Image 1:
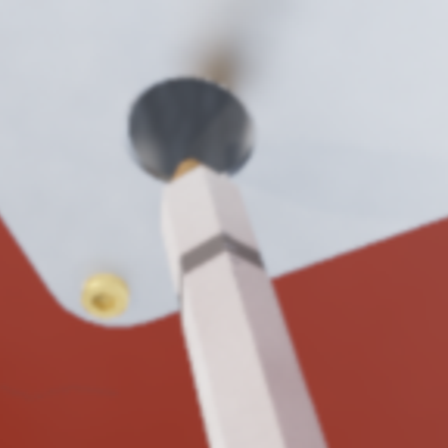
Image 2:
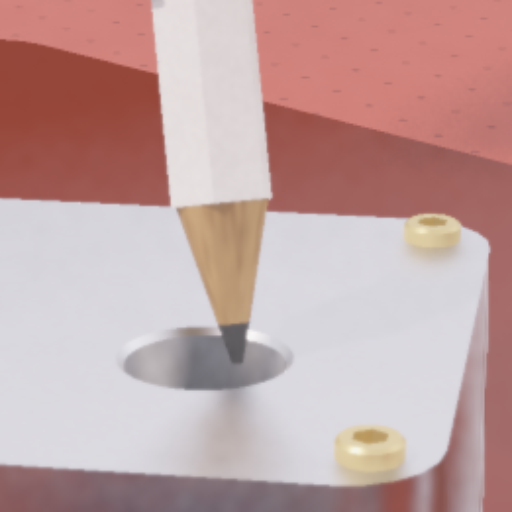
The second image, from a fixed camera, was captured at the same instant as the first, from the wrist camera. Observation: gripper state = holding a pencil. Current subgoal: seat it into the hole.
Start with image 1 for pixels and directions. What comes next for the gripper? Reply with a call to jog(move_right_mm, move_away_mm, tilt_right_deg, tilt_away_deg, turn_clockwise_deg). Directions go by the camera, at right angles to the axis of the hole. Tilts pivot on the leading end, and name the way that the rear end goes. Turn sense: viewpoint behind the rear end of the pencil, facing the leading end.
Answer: jog(-0.3, -3.4, -9, 17, 0)
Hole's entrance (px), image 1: (189, 133)
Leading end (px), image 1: (187, 160)
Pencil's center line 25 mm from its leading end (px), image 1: (213, 255)
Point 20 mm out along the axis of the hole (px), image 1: (168, 253)
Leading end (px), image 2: (237, 363)
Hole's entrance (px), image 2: (205, 357)
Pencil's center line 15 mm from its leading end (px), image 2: (219, 178)
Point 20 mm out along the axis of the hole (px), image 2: (204, 121)
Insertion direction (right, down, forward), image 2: [-0.01, 0.97, 0.26]
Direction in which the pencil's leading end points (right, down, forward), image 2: [0.10, 0.99, -0.06]
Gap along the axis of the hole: 0.3 mm
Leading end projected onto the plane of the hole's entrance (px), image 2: (237, 366)
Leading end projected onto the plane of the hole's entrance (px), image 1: (187, 159)
